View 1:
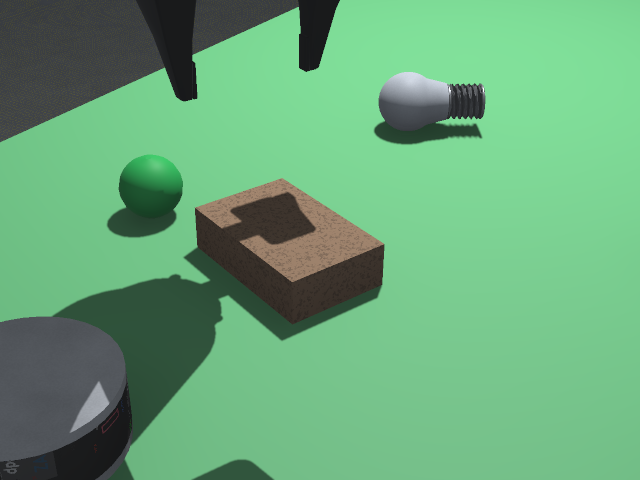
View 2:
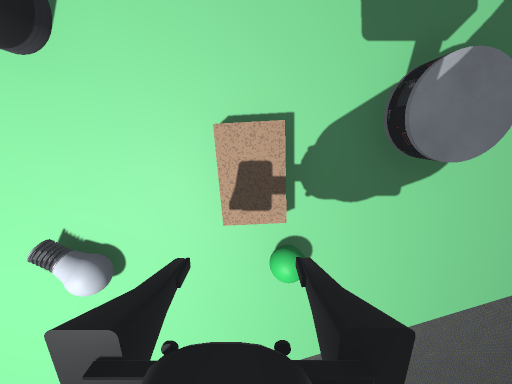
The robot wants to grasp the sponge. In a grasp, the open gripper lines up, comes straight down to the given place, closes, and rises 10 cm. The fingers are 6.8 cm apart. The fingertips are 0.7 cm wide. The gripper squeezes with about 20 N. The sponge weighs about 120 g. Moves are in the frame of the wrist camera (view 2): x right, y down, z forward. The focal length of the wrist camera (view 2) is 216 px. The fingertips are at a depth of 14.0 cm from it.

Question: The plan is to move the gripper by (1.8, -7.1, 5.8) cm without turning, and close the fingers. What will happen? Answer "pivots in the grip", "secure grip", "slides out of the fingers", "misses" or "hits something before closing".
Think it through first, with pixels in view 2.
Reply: Open fingertips: (229, 164) and (303, 163)
Their height above the table: 1.8 cm
Way in: a finger hits the sponge at (226, 169).
Answer: hits something before closing

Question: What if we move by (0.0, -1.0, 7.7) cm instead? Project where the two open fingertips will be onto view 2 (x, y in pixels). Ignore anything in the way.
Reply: (213, 227) and (281, 226)

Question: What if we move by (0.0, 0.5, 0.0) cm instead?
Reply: (190, 270) and (295, 269)

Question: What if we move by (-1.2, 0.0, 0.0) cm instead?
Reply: (172, 262) and (277, 261)

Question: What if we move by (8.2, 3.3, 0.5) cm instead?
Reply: (315, 309) and (417, 309)
